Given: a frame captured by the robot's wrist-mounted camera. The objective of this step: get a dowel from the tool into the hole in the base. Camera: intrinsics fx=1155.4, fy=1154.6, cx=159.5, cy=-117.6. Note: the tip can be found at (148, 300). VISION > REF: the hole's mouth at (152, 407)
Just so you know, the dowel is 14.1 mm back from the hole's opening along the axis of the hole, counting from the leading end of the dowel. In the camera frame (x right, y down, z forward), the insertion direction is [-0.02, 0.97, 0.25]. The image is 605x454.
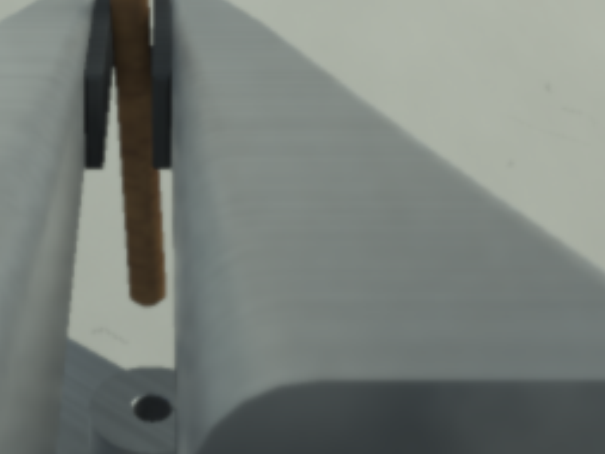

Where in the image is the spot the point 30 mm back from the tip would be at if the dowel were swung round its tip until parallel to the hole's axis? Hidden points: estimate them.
(154, 49)
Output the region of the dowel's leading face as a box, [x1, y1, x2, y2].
[136, 293, 160, 307]
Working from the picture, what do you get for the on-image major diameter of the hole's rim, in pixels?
39 px
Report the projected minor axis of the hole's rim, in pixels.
27 px
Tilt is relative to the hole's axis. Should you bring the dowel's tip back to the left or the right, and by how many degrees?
The left, 5°
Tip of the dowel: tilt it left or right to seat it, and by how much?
Left by 5°
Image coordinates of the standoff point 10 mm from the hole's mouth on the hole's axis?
(154, 331)
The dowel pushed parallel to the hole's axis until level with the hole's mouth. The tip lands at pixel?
(145, 408)
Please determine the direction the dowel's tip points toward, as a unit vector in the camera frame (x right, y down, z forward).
[0.05, 0.97, 0.22]
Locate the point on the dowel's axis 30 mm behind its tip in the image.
(132, 45)
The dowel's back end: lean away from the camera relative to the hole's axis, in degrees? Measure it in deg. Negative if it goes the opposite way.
2
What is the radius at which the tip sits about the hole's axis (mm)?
0.7 mm
